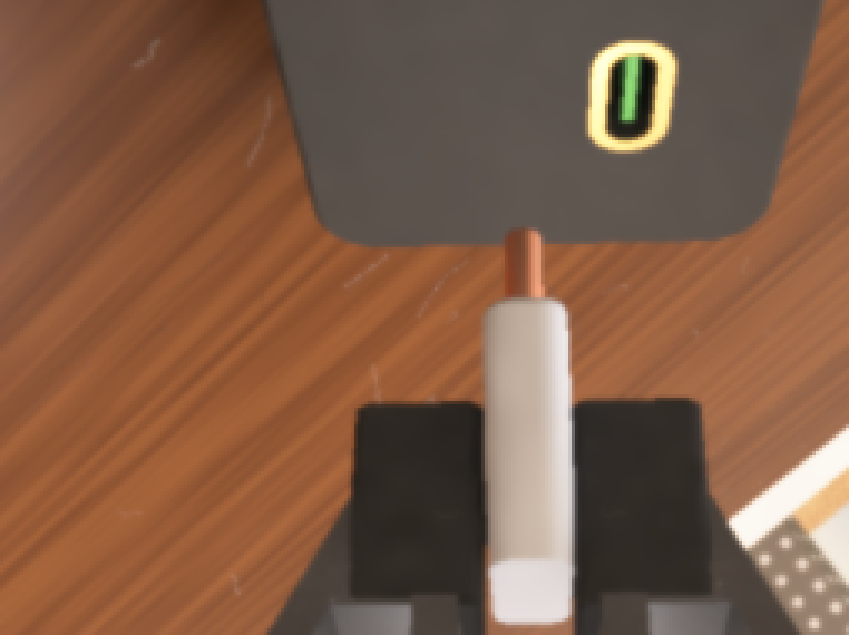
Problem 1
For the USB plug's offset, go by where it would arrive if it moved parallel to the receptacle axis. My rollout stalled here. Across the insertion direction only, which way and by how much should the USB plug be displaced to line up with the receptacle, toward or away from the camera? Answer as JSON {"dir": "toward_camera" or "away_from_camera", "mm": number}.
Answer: {"dir": "toward_camera", "mm": 7.8}
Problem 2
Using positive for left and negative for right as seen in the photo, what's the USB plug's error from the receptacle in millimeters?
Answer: +7.6 mm
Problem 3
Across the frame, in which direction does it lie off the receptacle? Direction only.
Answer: left
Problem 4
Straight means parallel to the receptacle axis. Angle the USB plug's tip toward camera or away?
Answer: away
